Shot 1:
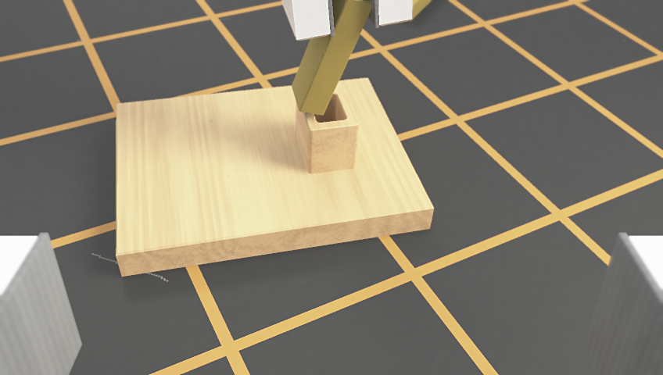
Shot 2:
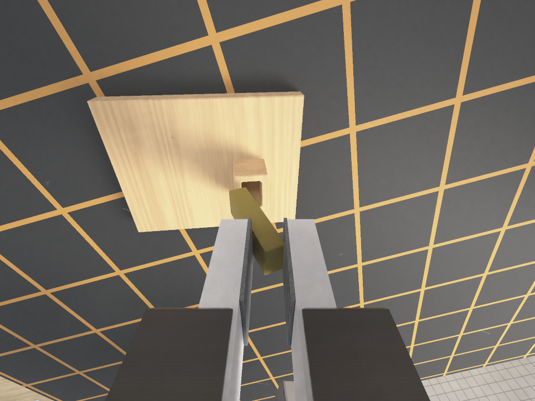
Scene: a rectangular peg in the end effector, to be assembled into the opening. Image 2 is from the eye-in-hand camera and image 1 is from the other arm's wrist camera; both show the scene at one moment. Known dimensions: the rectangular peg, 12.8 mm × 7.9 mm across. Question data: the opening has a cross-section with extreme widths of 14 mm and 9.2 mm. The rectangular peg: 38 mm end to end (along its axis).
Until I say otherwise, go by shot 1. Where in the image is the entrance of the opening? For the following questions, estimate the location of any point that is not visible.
(326, 107)
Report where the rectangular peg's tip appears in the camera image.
(306, 101)
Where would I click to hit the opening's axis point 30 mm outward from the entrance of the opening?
(330, 16)
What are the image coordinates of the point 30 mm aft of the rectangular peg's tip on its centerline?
(344, 13)
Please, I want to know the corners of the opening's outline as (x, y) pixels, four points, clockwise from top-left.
(307, 95), (336, 92), (347, 119), (317, 122)
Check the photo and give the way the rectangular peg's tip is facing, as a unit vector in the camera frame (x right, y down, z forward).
[-0.36, 0.71, 0.61]
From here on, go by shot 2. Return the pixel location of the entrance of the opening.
(251, 195)
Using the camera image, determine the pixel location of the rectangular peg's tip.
(238, 200)
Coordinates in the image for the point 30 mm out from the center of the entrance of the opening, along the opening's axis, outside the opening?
(256, 239)
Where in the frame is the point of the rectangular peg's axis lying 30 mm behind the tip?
(265, 245)
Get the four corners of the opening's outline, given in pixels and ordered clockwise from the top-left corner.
(240, 182), (261, 181), (261, 206), (242, 208)
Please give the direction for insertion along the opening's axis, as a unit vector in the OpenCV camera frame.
[-0.11, -0.56, 0.82]
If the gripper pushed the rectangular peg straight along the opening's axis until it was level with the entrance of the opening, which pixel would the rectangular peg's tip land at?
(238, 196)
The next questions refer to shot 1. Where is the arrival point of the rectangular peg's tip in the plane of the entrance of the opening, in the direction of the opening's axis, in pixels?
(306, 109)
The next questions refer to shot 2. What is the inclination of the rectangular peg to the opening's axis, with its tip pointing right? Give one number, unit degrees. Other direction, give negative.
-18.8
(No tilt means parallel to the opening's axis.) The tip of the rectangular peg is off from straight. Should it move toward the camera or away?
away
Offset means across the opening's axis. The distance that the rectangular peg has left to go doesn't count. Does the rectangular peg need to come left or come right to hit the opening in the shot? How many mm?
Right, 6.3 mm
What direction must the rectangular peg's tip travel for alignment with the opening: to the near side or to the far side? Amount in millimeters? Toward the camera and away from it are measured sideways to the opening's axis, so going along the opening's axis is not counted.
near side, 0.3 mm
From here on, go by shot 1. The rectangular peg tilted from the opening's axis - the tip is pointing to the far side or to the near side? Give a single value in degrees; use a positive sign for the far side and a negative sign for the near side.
-1.7
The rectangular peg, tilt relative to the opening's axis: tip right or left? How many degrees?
left, 18.9 deg
